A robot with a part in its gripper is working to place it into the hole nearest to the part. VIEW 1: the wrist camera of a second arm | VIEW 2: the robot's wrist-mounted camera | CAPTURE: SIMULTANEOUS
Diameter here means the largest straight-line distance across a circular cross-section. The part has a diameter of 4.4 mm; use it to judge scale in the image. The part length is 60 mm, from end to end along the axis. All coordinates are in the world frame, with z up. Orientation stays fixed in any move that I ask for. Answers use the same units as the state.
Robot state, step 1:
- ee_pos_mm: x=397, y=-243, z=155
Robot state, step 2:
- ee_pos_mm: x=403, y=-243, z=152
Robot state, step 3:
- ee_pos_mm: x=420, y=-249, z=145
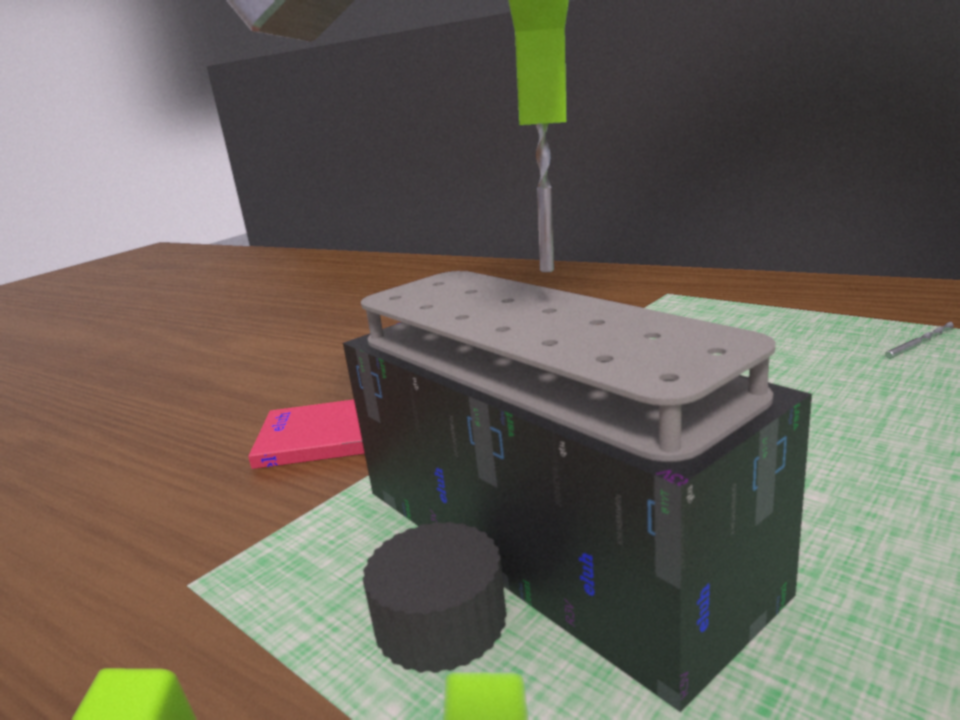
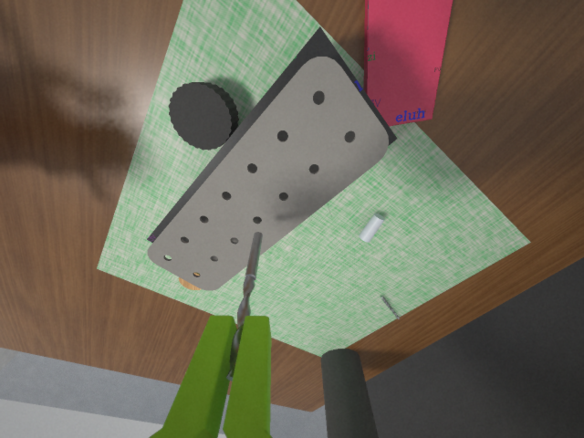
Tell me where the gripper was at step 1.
x=397, y=-243, z=155
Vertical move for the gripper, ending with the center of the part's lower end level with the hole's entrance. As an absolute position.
x=420, y=-249, z=132
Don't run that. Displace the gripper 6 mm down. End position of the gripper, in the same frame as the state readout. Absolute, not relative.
x=420, y=-249, z=139
